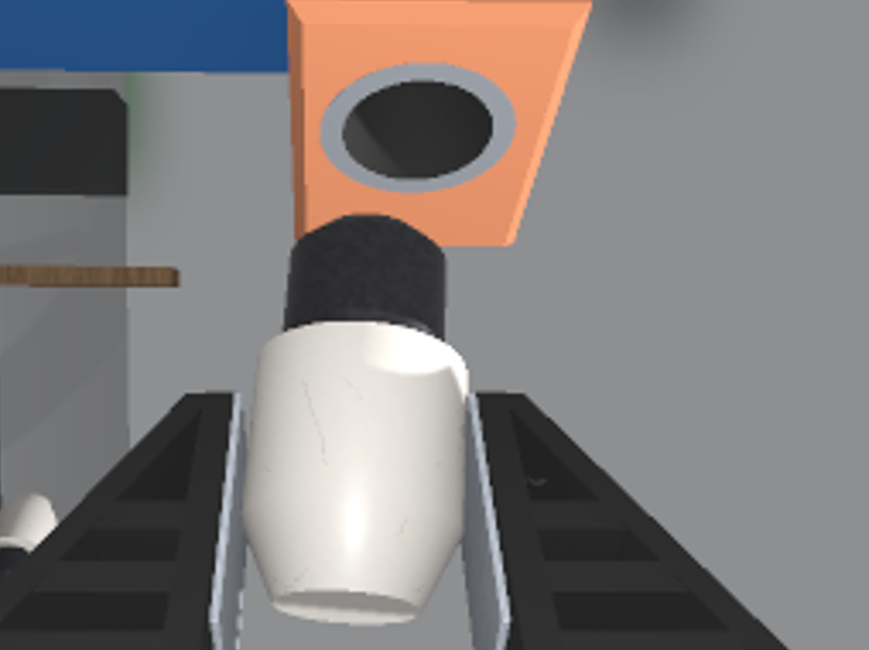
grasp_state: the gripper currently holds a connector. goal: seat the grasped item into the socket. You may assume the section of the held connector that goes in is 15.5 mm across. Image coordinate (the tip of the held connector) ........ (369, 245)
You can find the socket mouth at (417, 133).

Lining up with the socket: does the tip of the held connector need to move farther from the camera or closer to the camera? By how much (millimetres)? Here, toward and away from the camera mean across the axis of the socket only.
1.9 mm farther

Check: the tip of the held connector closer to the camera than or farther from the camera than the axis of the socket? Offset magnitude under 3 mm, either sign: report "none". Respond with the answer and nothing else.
none

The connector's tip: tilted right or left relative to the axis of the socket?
right

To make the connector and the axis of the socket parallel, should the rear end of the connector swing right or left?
right

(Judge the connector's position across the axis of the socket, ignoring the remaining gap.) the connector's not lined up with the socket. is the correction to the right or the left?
to the right

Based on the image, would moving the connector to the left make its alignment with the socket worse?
Yes

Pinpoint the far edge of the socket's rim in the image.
(417, 179)

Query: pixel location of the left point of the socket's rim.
(342, 137)

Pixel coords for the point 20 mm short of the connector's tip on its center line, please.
(357, 430)

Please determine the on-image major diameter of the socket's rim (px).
151

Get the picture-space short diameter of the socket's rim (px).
99

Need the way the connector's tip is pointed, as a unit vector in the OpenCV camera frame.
[0.07, -0.92, 0.39]

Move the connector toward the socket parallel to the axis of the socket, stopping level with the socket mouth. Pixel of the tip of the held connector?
(367, 123)

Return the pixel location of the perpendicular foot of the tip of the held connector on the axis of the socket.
(422, 253)
